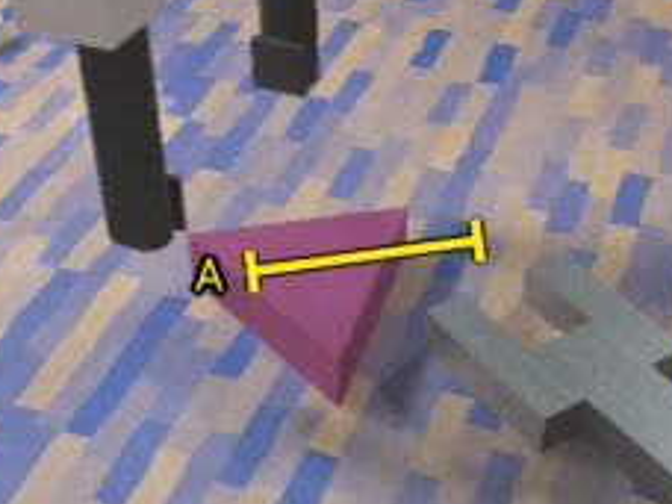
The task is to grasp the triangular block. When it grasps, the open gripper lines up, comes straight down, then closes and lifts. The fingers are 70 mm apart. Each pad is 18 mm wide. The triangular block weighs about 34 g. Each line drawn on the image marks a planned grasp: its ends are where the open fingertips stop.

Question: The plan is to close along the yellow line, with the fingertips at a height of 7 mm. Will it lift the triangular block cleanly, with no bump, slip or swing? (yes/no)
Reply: no
